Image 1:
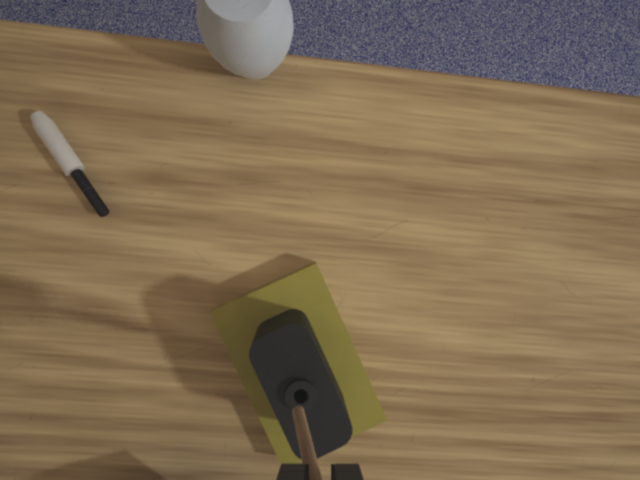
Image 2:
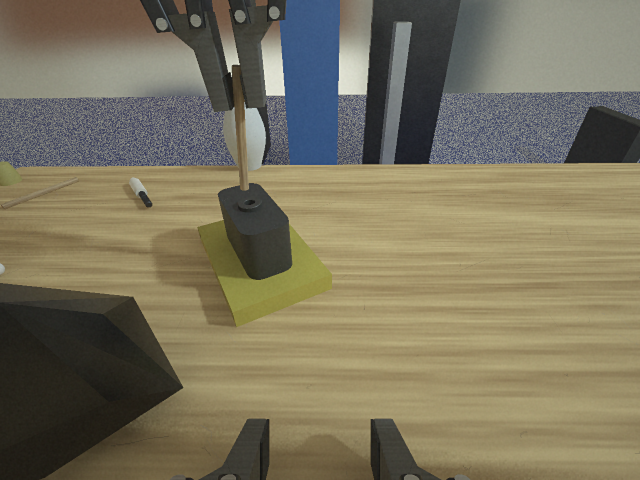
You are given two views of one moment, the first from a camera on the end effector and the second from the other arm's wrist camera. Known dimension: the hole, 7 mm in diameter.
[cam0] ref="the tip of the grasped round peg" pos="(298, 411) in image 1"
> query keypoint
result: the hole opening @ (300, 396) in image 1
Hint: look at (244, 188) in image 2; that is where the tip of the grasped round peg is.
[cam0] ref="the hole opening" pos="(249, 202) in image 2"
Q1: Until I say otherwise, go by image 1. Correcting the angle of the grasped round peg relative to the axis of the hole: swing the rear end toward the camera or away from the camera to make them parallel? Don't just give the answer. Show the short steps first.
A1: If it were straight, the grasped round peg would be seen about 25° from end-on
It's seen about 28° from end-on
Its rear end leans 28 - 25 = 3° away from the camera, so its tip points toward the camera
Answer: Toward

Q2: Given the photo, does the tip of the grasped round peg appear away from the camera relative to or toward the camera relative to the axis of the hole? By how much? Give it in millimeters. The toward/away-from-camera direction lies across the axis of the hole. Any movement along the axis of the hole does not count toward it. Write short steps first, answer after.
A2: Image 1: tip at (298, 411), hole at (300, 396)
Image 2: tip at (244, 188), hole at (249, 202)
Let g be the gap along the axis, d the offset away from image 1's camera, and s the offset to the right in image 1
s ≈ -1.4 mm
In image 1 it looks 6.1 mm out along the axis: 0.39 g + 0.92 d + 0.01 s = 6.1
In image 2 it looks 8.9 mm out along the axis: 0.88 g - 0.48 d - 0.07 s = 8.9
Solving: g = 11.1 mm, d = 2.0 mm
Answer: Away, 2.0 mm

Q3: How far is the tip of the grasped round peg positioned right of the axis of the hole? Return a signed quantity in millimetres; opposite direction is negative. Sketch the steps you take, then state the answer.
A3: Tip at (298, 411), hole at (300, 396)
Gap along the axis ≈ 11.0 mm
Pushed straight in, it lands at (297, 400)
Its miss has a component of 2.9 px left
Scale that way ≈ 2.07 px/mm
Offset = 2.9 / 2.07 = 1.4 mm
Answer: -1.4

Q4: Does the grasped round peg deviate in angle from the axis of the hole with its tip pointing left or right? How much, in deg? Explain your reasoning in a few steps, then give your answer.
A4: Tip at (298, 411)
30 mm back along its center line: (307, 450)
If it were straight, that would be at (299, 447)
The difference has a component of 8.0 px right
At about 2.61 px/mm, that's 8.0 / 2.61 = 3.1 mm
Its rear end leans asin(3.1 / 30) = 6° that way, so its tip points left
Answer: Left, 6°
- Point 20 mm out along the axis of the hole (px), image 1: (301, 416)
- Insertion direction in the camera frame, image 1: [-0.07, -0.03, 1.00]
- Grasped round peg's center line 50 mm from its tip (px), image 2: (239, 108)
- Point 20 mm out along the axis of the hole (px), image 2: (244, 174)
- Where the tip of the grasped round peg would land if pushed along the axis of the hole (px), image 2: (247, 203)

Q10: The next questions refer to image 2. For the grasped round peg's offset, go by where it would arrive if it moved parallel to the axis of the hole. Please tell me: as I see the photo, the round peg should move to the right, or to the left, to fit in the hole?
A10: To the right

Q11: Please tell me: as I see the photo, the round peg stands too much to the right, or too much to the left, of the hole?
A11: Too much to the left
